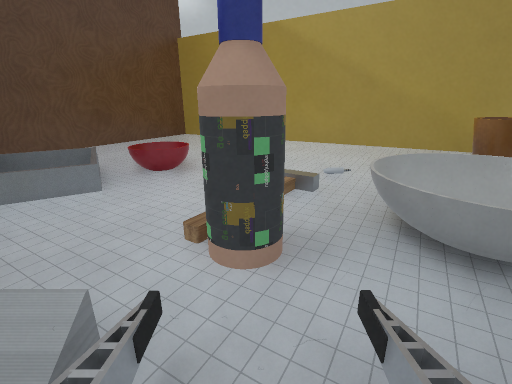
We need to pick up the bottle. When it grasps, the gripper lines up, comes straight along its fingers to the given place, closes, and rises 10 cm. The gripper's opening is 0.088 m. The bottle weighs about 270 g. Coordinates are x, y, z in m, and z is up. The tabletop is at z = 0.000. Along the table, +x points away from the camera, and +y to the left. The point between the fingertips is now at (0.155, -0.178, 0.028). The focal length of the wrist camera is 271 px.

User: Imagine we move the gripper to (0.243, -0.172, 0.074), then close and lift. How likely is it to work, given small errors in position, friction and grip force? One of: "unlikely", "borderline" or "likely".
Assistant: likely

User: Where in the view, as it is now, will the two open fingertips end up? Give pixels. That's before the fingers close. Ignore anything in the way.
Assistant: (185, 160) and (310, 159)
